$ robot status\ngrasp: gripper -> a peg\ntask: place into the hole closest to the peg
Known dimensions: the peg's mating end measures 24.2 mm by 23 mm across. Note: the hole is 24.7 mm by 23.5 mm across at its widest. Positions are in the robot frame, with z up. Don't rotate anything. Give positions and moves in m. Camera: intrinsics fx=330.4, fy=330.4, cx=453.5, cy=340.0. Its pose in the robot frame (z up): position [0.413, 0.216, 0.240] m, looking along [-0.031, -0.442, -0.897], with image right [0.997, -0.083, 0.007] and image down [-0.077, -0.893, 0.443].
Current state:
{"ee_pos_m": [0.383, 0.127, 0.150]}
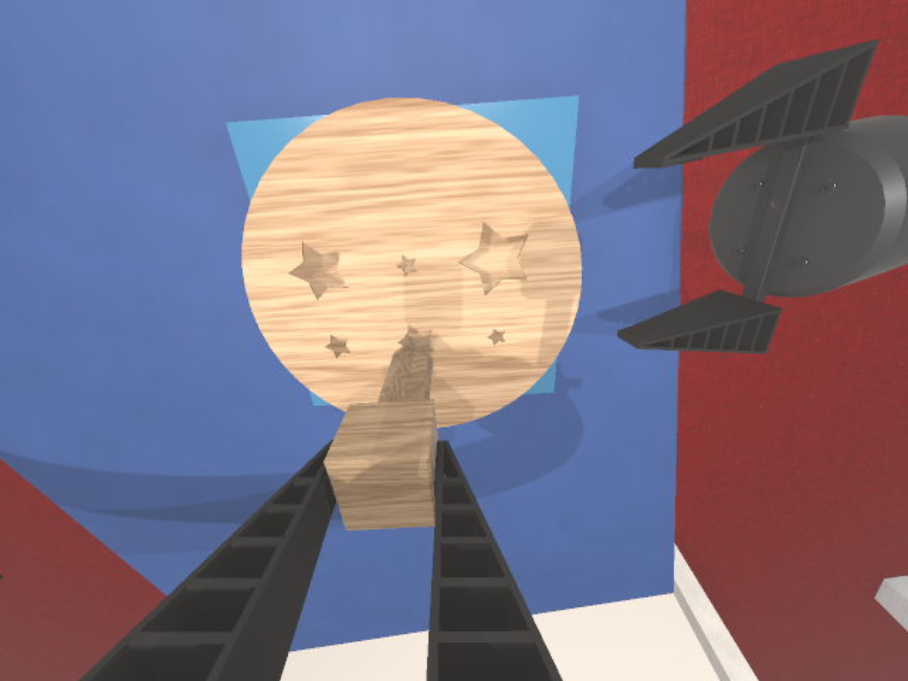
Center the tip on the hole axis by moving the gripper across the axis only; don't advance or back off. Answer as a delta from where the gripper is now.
[0.000, 0.000, 0.000]
